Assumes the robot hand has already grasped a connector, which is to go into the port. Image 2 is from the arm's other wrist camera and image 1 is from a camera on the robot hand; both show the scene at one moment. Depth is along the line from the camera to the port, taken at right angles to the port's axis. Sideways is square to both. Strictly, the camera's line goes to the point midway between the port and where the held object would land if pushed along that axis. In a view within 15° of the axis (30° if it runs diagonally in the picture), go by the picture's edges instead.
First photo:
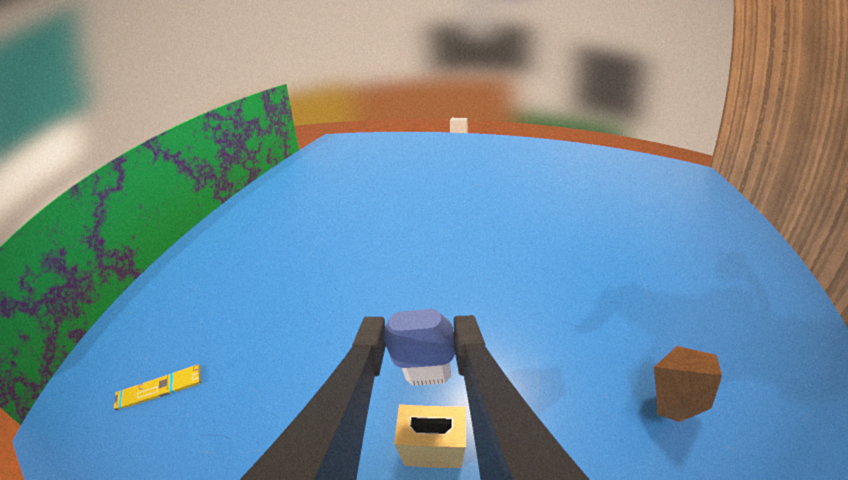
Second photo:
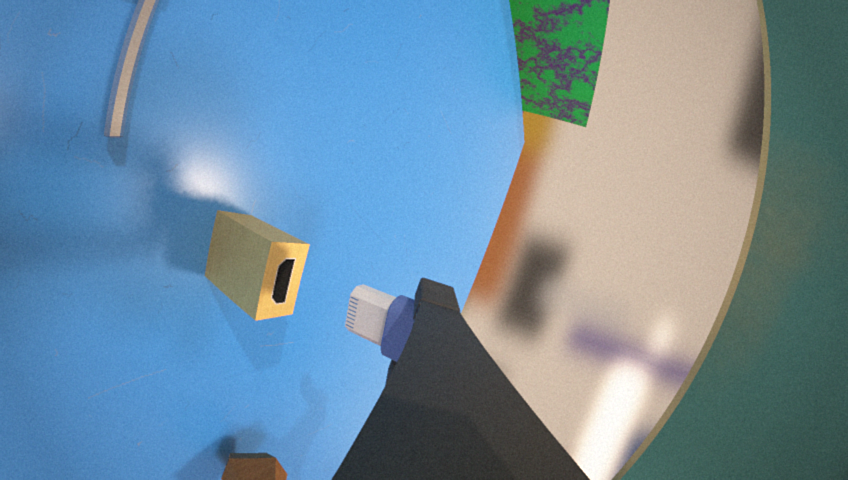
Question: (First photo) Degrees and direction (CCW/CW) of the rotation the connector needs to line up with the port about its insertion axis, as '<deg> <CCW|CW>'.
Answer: 5 CW

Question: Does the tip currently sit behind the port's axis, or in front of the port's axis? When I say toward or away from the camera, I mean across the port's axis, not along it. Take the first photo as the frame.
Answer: Behind

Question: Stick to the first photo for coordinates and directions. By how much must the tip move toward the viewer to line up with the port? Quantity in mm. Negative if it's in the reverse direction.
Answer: 10.5

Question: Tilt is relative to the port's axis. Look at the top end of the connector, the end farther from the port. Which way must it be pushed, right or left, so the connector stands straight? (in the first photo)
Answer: Right

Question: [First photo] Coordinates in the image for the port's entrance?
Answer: (431, 425)

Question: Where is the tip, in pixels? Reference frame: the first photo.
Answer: (428, 377)

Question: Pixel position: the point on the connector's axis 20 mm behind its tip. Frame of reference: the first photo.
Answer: (421, 350)

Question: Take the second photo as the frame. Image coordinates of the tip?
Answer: (353, 308)

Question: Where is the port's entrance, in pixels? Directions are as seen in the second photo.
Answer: (282, 281)

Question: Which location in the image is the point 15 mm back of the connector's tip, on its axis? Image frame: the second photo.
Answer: (386, 323)

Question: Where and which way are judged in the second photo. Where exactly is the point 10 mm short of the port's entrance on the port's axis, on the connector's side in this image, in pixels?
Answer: (299, 292)

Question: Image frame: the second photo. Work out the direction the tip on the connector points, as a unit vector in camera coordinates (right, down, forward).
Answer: [-0.89, -0.25, 0.39]

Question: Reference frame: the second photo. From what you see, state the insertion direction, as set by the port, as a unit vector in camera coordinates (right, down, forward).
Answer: [-0.87, -0.32, 0.37]

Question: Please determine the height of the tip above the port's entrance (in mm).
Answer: 28.4 mm

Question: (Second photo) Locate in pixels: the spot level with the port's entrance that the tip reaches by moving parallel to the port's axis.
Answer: (301, 279)

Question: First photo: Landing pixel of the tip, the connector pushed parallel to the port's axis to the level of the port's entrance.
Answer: (431, 405)
